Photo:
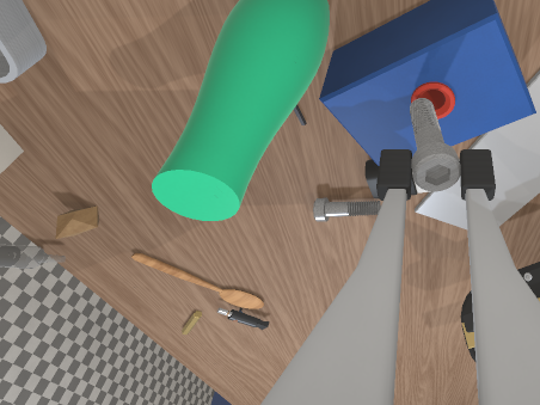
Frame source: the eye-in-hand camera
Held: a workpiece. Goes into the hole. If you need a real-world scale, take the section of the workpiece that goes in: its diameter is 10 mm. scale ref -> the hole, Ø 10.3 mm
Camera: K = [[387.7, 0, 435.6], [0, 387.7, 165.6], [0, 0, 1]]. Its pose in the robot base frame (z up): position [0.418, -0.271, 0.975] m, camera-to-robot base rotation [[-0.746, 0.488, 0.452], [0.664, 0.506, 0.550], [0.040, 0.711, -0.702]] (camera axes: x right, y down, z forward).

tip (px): [421, 108]
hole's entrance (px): [433, 102]
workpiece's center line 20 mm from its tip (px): [428, 136]
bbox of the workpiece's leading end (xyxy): [409, 97, 433, 118]
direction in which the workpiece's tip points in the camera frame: [-0.15, -0.62, 0.77]
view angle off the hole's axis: 36.1°
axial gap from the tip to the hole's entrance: 3 mm
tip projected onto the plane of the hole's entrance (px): [421, 103]

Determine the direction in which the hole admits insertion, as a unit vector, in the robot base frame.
[0.00, 0.00, -1.00]

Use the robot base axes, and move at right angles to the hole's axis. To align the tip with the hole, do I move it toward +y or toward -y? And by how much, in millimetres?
3 mm +y

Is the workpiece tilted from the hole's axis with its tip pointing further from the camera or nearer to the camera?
further

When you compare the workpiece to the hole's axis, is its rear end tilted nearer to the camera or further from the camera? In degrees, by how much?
6.6° nearer

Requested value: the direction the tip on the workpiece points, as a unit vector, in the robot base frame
[0.16, 0.01, -0.99]

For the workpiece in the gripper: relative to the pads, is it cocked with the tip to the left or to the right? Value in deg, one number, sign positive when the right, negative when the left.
-8.7

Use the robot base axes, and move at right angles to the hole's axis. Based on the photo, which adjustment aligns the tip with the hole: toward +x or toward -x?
-x

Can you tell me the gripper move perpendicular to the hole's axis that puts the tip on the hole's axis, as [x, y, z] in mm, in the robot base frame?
[-3.5, 3.1, 0.0]

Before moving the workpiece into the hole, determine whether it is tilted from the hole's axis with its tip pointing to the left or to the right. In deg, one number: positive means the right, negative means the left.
-6.5

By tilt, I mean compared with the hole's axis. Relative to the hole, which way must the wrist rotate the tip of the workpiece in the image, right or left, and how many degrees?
Right, 6.5 degrees
